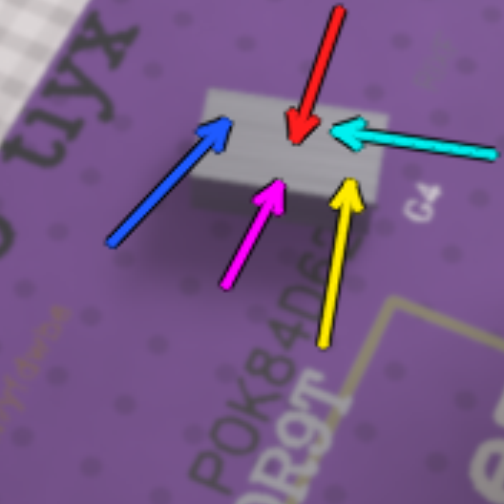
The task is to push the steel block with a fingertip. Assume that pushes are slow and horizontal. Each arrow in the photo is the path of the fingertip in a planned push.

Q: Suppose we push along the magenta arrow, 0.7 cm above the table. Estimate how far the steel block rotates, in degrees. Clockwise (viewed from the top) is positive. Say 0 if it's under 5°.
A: 0
